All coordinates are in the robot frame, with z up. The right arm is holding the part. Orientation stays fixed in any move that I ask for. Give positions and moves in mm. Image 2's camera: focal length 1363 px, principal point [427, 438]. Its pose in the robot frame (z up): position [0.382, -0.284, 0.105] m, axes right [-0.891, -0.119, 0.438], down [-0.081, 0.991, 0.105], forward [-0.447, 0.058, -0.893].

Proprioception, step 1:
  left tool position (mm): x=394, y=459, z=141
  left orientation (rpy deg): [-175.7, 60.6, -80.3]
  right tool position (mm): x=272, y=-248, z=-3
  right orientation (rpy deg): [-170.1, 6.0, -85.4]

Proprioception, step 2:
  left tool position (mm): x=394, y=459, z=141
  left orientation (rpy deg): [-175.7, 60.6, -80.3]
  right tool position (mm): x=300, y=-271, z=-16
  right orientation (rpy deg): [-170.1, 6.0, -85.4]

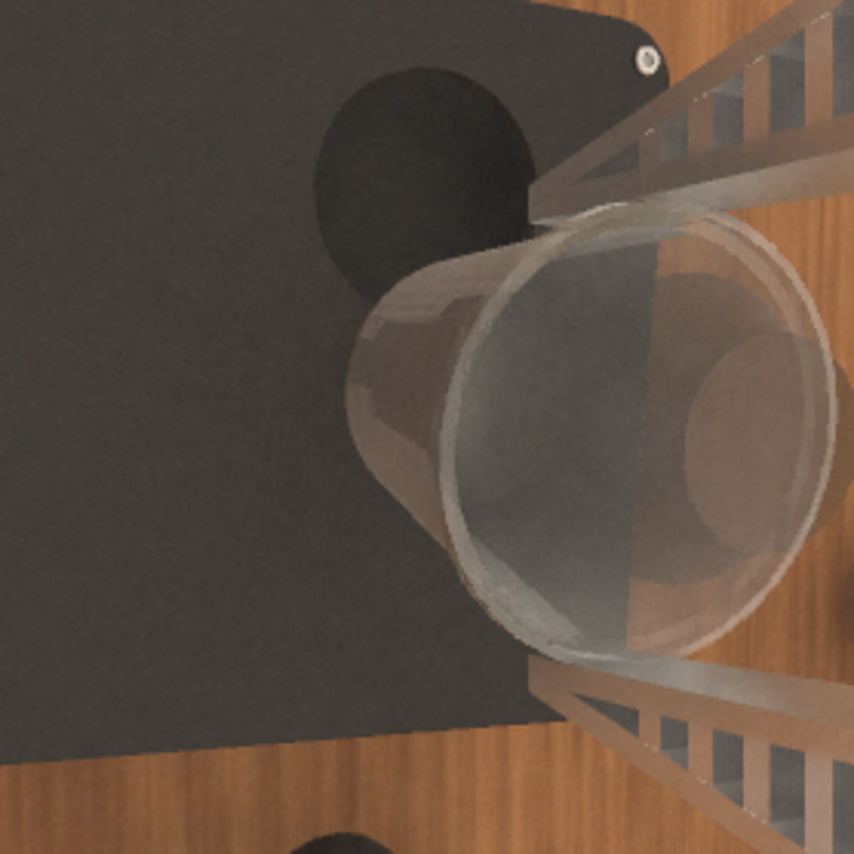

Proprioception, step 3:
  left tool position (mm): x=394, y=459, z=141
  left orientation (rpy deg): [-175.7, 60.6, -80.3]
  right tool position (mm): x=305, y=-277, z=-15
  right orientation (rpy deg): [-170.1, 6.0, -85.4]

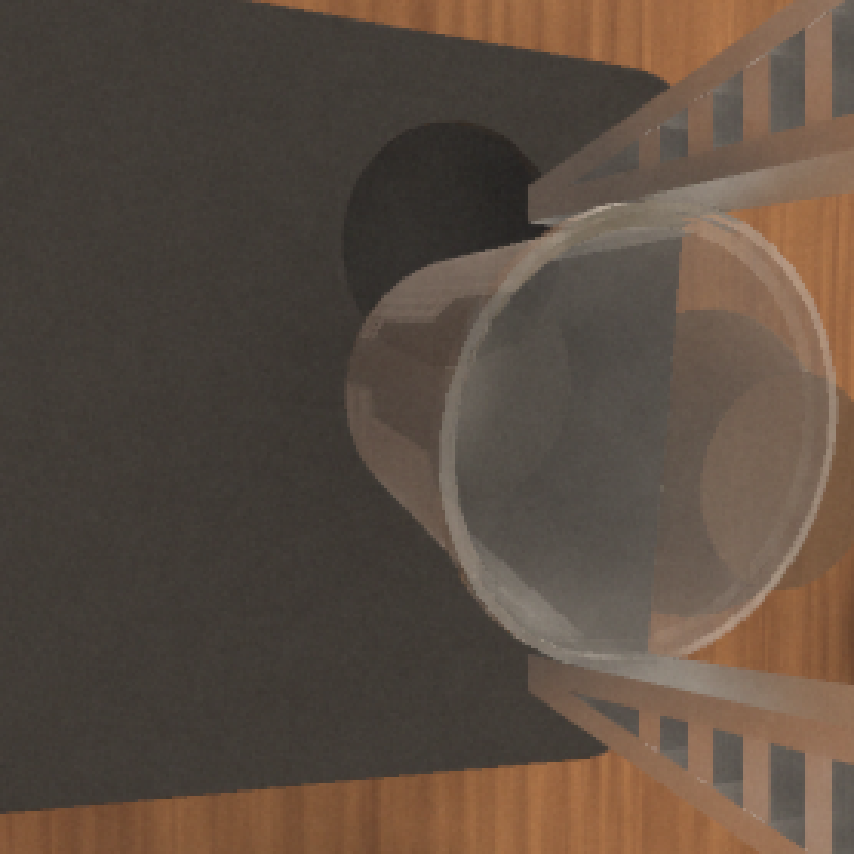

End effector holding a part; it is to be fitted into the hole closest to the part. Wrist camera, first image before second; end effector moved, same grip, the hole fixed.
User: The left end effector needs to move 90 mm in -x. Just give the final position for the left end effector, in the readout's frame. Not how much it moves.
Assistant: x=304, y=459, z=141
